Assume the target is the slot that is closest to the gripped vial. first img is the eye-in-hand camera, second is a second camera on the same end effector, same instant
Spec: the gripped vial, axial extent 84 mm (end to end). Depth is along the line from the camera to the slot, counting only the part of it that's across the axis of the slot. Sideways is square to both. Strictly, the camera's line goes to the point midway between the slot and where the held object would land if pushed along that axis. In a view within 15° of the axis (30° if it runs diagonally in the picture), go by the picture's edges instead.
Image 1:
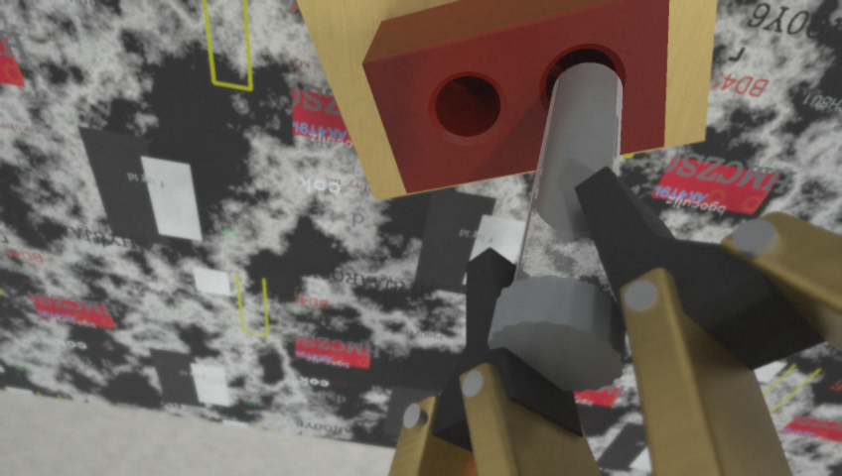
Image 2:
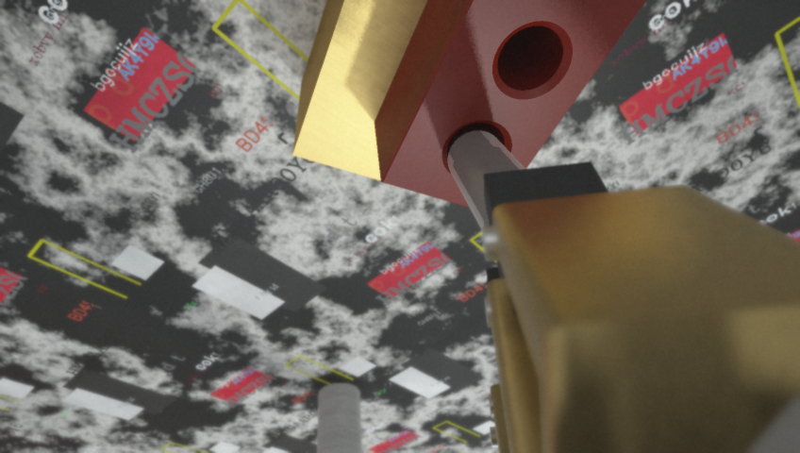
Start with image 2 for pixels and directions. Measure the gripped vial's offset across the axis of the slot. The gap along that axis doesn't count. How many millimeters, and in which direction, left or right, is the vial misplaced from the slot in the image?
1.3 mm, left
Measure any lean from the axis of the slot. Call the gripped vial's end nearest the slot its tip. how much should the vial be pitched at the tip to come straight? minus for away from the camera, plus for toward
+14°
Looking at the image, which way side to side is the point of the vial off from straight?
Left
